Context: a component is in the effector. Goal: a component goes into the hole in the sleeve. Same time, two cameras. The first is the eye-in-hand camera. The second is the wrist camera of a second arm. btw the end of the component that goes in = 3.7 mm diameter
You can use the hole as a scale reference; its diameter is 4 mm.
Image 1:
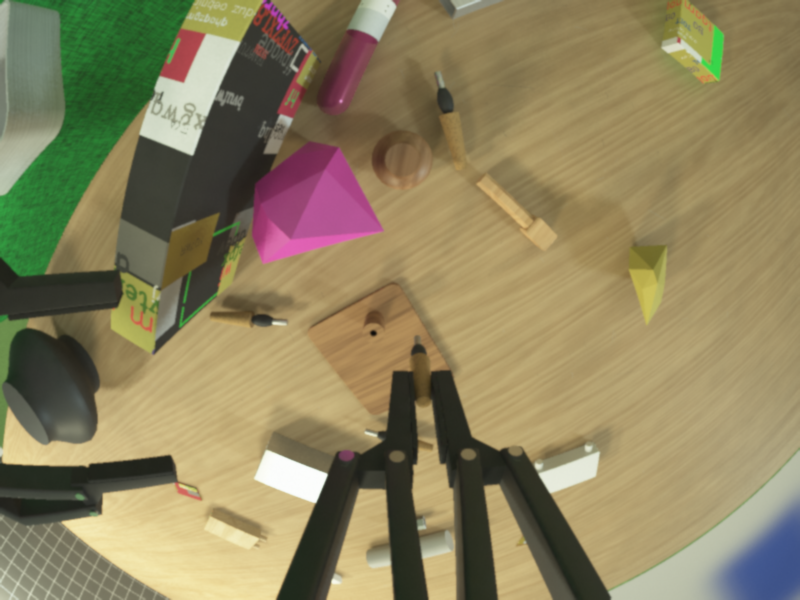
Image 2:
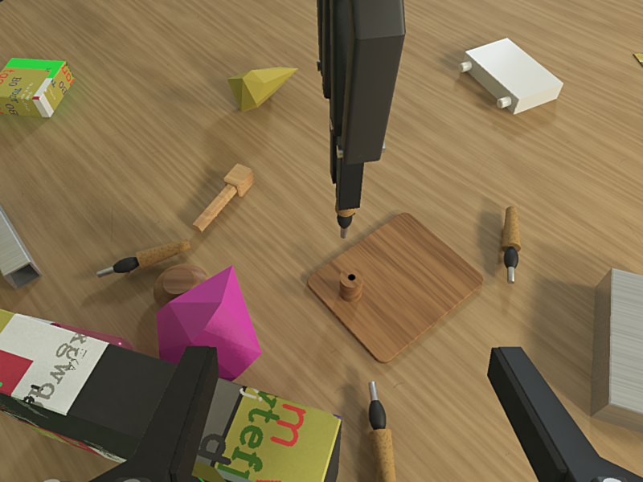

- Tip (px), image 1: (417, 337)
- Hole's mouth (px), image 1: (373, 333)
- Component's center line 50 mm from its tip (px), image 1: (423, 399)
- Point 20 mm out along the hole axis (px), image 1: (371, 353)
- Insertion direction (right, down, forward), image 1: [-0.01, -0.39, 0.92]
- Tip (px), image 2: (343, 235)
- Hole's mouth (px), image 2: (351, 277)
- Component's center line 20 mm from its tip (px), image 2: (344, 212)
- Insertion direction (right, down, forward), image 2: [0.01, 0.58, 0.81]
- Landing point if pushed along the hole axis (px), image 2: (343, 241)
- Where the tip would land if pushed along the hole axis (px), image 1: (416, 333)

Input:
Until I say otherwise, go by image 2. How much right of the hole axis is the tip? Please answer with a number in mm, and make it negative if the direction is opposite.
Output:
-5.3

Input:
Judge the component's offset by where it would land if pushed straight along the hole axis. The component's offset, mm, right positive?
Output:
-5.3 mm

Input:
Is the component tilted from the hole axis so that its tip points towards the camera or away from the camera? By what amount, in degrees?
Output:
Away, 0.1°

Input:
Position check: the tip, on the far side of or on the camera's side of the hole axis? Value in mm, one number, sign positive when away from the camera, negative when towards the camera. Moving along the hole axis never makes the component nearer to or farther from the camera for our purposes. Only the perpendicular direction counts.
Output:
22.5

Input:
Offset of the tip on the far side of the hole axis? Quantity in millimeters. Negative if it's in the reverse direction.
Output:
22.5
